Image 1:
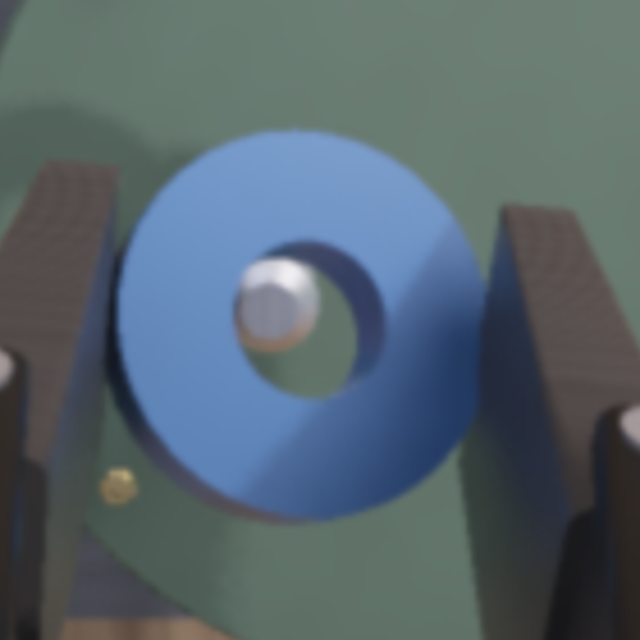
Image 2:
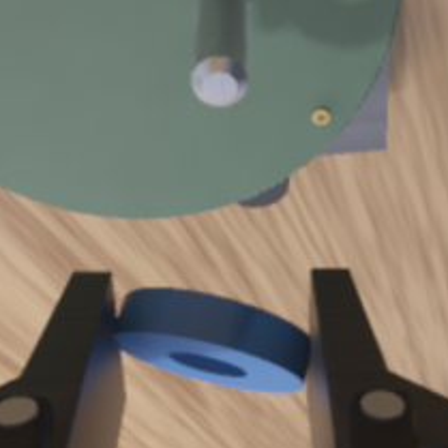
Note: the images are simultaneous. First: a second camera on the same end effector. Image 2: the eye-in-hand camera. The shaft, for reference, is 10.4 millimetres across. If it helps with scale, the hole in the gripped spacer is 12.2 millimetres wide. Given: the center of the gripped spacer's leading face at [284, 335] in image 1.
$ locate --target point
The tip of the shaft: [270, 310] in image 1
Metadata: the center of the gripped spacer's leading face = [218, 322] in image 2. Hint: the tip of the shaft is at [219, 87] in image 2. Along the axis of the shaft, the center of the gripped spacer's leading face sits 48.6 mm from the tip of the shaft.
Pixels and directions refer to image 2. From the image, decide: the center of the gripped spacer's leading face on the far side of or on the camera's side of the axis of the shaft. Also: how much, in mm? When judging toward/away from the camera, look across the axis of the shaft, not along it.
far side, 10.5 mm

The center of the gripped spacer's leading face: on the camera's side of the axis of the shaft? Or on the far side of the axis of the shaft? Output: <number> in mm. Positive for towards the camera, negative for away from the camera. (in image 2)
-10.5

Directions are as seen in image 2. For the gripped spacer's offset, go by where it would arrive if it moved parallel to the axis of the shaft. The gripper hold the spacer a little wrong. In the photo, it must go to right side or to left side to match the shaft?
Left side

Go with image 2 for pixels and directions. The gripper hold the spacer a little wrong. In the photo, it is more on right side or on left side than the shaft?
Right side

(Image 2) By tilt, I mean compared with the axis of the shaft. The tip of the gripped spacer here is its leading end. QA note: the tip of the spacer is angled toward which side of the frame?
Right

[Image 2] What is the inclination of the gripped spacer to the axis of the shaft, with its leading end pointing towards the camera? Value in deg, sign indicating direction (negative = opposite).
+28

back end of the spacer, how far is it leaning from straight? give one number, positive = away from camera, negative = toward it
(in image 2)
+28°
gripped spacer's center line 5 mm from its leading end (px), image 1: [303, 323]
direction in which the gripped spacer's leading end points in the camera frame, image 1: [-0.31, 0.27, 0.91]
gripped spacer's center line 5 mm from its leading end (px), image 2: [210, 353]
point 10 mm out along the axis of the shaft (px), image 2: [219, 118]
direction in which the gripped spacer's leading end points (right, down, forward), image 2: [0.23, -0.94, 0.26]
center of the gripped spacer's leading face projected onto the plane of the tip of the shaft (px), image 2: [222, 136]
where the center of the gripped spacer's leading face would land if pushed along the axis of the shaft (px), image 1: [279, 214]
